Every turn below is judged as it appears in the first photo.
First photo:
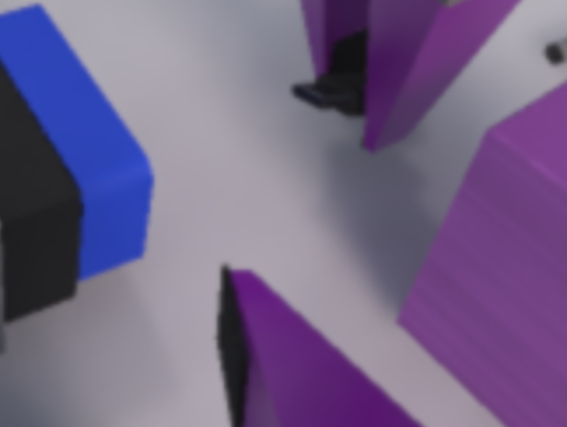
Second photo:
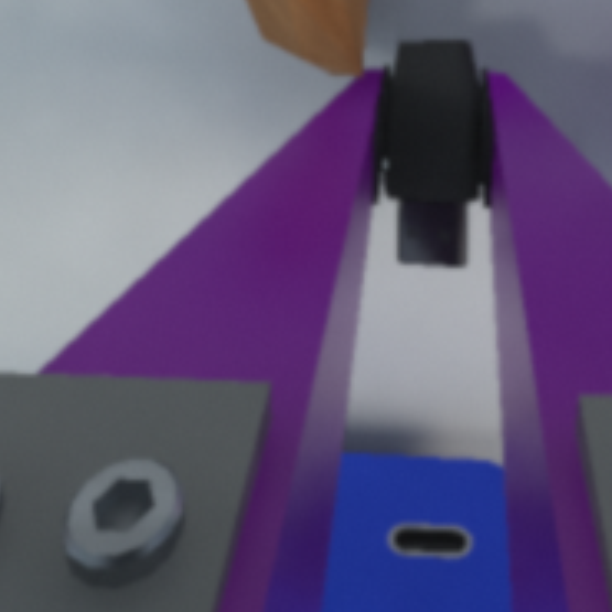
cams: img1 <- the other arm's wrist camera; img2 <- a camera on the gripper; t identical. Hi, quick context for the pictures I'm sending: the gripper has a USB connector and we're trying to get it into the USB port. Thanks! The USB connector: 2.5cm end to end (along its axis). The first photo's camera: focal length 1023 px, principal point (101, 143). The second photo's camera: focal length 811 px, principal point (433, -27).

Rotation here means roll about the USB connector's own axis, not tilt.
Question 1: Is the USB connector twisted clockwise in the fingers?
No
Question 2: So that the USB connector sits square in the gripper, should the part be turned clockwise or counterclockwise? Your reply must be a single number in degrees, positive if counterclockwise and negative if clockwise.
-20
